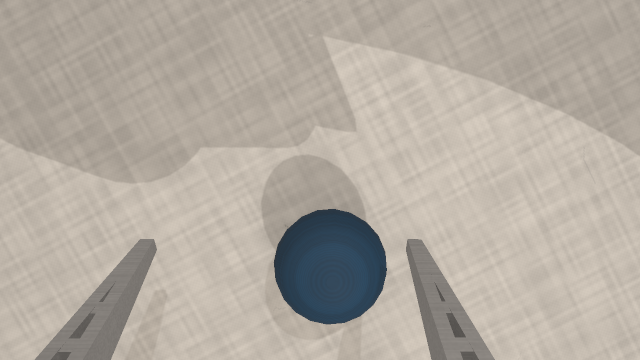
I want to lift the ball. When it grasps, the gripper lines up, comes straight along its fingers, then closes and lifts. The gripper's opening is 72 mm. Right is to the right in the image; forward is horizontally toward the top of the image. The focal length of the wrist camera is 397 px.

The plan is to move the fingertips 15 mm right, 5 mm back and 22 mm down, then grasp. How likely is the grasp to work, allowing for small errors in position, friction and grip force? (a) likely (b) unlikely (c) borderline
c

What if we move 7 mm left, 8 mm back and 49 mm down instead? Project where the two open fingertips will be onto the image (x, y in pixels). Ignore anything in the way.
(187, 236) and (363, 236)

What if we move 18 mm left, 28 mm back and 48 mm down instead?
(161, 285) and (335, 285)

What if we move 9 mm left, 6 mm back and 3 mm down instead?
(130, 260) and (374, 260)

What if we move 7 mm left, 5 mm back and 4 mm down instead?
(138, 259) and (381, 259)
